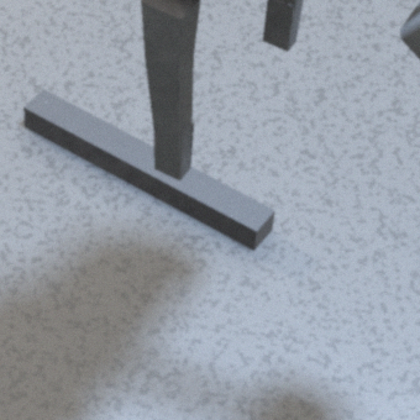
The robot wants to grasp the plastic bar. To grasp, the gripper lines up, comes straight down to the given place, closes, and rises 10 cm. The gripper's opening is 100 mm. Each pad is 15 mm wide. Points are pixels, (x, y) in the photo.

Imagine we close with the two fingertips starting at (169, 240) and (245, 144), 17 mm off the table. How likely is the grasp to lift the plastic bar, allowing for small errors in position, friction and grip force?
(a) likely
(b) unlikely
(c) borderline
c
